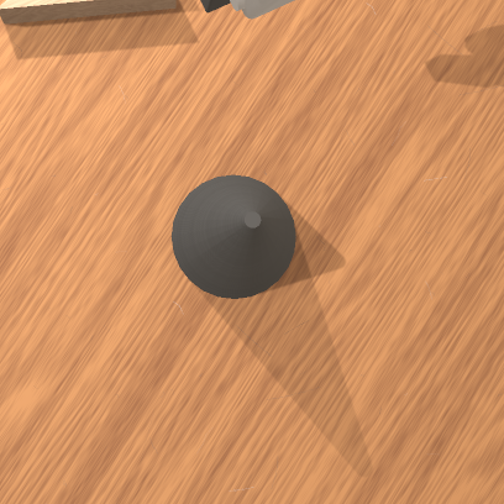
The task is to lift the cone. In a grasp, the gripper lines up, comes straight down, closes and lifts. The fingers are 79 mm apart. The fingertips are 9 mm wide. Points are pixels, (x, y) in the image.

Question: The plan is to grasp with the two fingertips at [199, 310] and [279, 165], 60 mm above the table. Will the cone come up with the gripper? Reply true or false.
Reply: true
